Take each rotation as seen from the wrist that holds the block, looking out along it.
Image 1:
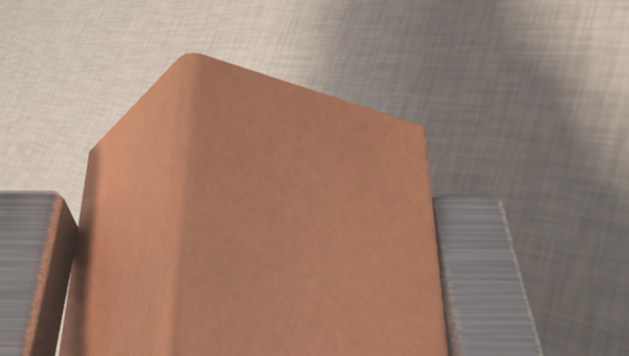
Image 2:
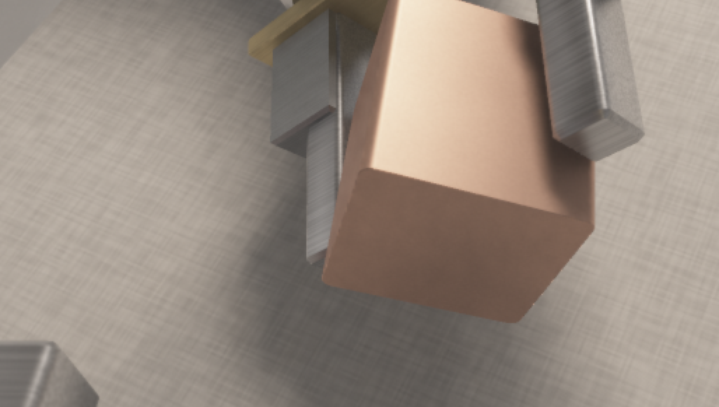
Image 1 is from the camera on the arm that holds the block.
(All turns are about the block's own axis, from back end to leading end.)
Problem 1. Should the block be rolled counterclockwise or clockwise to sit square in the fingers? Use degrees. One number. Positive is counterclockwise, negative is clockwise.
30.2
